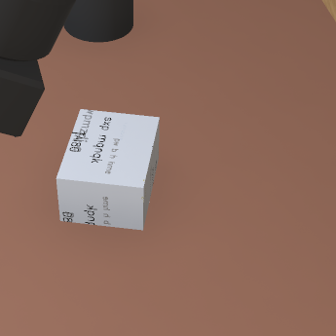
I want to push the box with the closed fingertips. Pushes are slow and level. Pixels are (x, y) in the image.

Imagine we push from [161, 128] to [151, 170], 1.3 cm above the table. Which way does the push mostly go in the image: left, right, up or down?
down

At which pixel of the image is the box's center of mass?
[110, 168]

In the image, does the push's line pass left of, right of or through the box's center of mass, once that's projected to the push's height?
Right of it

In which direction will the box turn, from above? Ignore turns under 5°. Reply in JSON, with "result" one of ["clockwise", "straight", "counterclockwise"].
{"result": "clockwise"}
